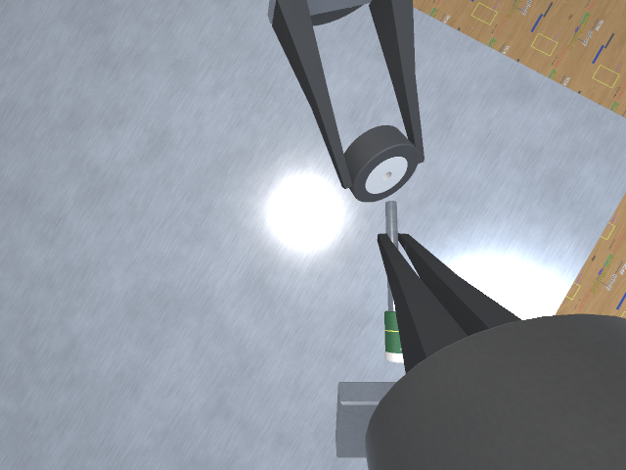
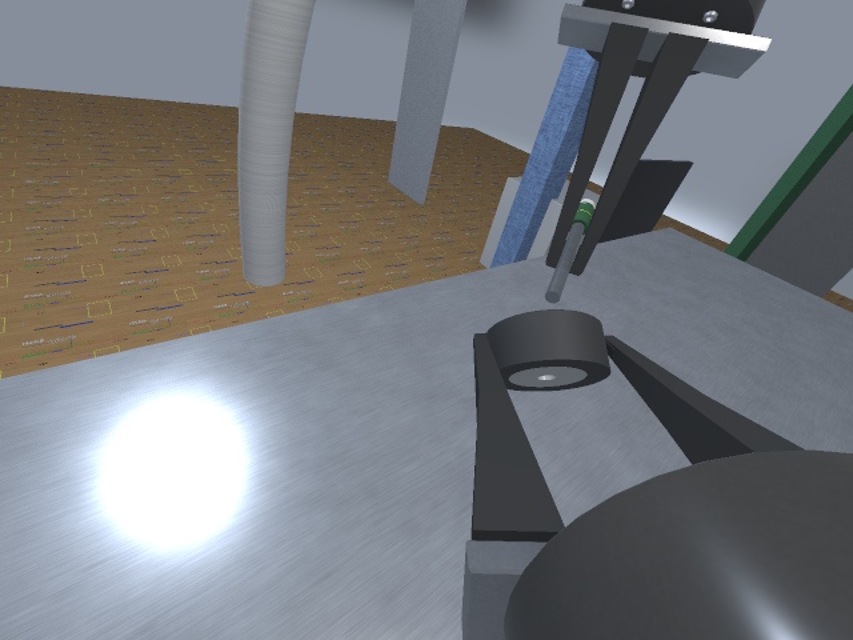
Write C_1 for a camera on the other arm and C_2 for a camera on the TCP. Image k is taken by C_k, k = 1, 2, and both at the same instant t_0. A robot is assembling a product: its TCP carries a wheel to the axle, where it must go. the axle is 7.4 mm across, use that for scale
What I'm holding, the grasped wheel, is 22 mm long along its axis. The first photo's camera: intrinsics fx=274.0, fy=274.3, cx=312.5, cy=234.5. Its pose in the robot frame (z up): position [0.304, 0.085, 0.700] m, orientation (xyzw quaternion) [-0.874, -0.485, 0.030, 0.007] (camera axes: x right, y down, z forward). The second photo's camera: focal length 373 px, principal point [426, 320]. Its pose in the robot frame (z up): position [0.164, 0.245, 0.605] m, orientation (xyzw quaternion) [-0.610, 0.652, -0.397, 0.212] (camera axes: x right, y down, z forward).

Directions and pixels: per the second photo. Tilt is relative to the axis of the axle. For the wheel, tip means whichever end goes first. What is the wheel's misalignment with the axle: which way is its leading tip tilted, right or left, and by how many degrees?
Left, 24 degrees
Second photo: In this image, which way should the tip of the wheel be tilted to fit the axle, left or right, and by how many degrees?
Right, 24 degrees
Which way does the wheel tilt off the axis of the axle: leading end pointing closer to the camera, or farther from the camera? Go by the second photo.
Closer
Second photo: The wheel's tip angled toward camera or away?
toward
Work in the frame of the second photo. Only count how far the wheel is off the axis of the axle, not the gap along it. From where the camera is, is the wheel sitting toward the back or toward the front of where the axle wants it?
back
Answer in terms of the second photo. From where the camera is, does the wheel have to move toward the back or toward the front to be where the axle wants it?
front
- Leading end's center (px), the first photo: [386, 176]
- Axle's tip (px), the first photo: [390, 202]
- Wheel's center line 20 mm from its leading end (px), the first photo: [372, 158]
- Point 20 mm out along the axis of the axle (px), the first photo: [390, 175]
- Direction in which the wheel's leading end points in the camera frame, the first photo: [0.38, 0.76, -0.52]
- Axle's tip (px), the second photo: [552, 297]
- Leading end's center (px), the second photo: [541, 332]
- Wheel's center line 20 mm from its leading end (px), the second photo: [546, 374]
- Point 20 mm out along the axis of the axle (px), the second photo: [542, 323]
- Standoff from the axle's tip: 21.5 mm
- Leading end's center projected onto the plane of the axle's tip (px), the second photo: [552, 304]
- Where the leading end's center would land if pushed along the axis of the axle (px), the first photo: [387, 205]
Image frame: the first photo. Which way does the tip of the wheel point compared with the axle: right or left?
Right
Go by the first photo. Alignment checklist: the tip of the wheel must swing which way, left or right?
left
